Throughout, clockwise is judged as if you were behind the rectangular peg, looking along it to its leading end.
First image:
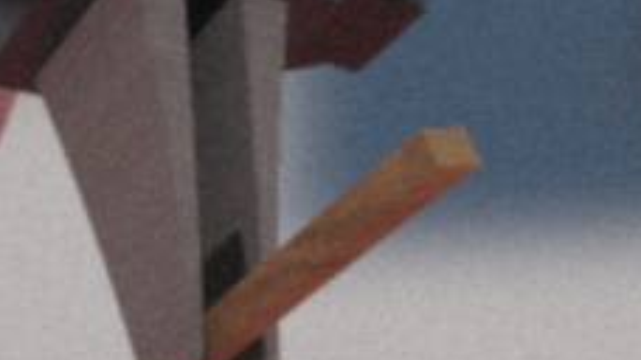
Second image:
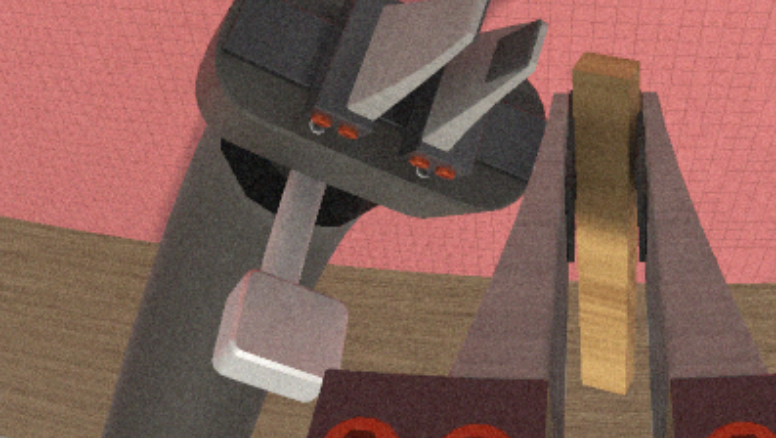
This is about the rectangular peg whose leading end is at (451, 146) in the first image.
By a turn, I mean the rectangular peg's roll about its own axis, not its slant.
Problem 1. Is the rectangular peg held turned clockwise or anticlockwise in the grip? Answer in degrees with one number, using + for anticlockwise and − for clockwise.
-20
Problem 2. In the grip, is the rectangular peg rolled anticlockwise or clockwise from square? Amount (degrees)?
clockwise, 20°
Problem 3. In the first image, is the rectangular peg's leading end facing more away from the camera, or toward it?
toward
